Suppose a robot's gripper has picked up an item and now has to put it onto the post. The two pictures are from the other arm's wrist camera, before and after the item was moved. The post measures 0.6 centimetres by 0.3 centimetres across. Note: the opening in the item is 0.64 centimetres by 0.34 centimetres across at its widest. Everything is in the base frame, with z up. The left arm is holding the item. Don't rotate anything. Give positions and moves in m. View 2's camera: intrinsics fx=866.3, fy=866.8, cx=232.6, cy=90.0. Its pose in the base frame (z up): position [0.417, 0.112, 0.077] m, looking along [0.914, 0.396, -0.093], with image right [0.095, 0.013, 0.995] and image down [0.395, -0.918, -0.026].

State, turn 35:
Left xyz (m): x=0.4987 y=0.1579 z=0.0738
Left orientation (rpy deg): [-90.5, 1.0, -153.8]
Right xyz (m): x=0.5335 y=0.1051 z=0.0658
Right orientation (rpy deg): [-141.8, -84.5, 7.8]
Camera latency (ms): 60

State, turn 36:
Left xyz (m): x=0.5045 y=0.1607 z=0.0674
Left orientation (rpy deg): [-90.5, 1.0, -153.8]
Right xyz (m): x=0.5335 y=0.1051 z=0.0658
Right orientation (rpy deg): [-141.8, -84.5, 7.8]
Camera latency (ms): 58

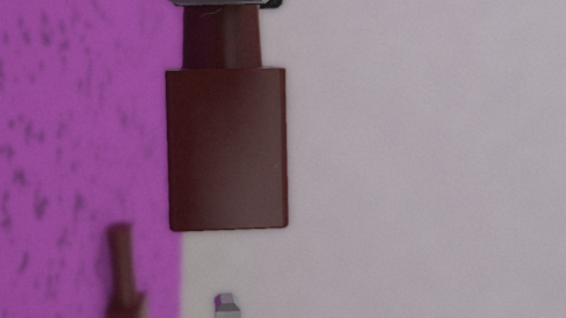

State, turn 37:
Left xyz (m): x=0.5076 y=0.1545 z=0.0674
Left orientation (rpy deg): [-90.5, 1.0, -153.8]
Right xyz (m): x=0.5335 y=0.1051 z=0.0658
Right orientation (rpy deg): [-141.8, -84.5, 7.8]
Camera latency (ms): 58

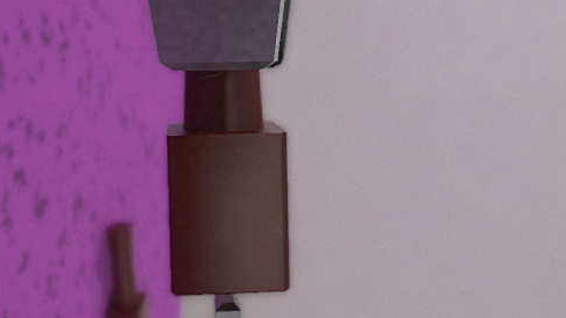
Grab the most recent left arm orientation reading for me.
[-90.5, 1.0, -153.8]

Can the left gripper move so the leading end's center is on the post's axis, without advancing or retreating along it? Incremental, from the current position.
x=-0.0001 y=0.0000 z=-0.0001

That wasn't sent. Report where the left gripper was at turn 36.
x=0.5045 y=0.1607 z=0.0674

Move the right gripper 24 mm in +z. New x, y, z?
x=0.5335 y=0.1051 z=0.0898
